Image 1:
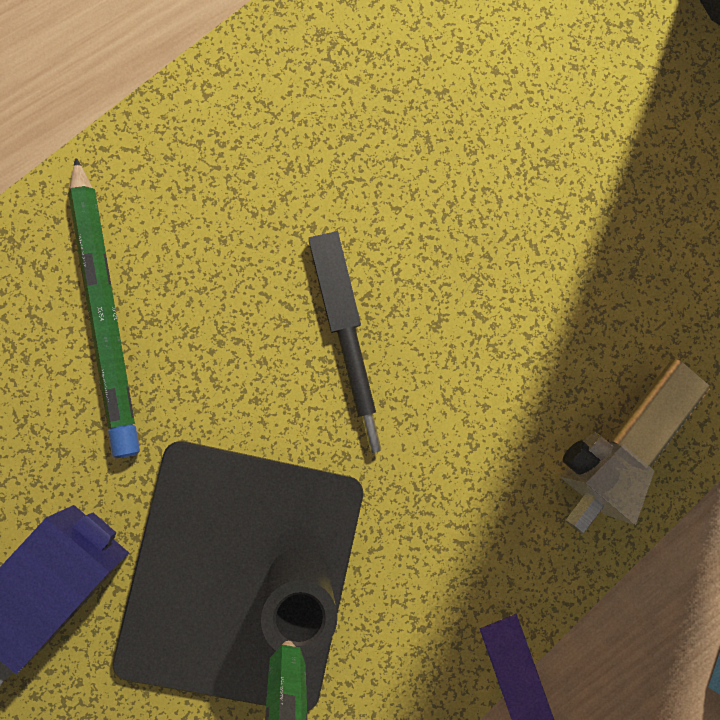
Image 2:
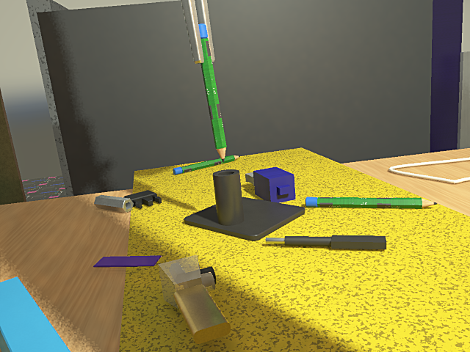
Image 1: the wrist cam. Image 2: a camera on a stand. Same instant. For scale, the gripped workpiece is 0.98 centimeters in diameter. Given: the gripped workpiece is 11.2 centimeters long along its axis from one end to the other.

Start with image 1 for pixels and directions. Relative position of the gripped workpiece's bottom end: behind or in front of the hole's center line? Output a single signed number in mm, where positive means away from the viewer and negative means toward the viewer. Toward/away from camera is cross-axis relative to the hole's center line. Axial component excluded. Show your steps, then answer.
Image 1: leading end at [288, 641], hole at [299, 618]
Image 2: leading end at [223, 161], hole at [226, 172]
Let g be the gap along the axis, d the offset away from image 1's camera, and s the offset to the right in image 1
s ≈ -3.3 mm
In image 1 it looks 5.7 mm out along the axis: 0.31 g + 0.95 d + 0.02 s = 5.7
In image 2 it looks 9.3 mm out along the axis: 0.97 g + 0.12 d - 0.2 s = 9.3
Solving: g = 8.5 mm, d = 3.3 mm
So: 3.3

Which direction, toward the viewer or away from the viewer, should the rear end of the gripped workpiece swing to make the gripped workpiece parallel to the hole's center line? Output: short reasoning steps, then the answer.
If it were straight, the gripped workpiece would be seen about 20° from end-on
It's seen about 24° from end-on
Its rear end leans 24 - 20 = 4° away from the viewer, so its leading end points toward the viewer
So: toward

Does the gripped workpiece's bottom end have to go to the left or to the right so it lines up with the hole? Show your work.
Leading end at [288, 641], hole at [299, 618]
Gap along the axis ≈ 8.5 mm
Pushed straight in, it lands at [288, 630]
Its miss has a component of 11.0 px to the left
Scale that way ≈ 3.32 px/mm
Offset = 11.0 / 3.32 = 3.3 mm
So: right

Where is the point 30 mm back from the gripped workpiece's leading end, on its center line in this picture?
[286, 696]

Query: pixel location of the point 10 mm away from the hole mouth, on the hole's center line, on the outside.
[299, 630]

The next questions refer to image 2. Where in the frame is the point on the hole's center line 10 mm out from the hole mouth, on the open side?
[224, 161]

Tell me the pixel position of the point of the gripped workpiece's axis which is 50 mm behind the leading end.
[213, 103]

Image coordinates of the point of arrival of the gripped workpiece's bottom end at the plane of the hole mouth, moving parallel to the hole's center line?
[224, 171]

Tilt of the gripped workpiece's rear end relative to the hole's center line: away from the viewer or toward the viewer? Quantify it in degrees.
away, 2°
